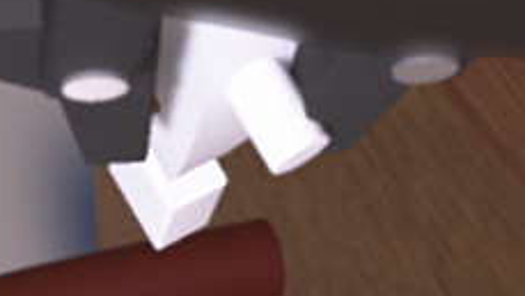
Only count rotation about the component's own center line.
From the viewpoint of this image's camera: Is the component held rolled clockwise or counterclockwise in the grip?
Counterclockwise
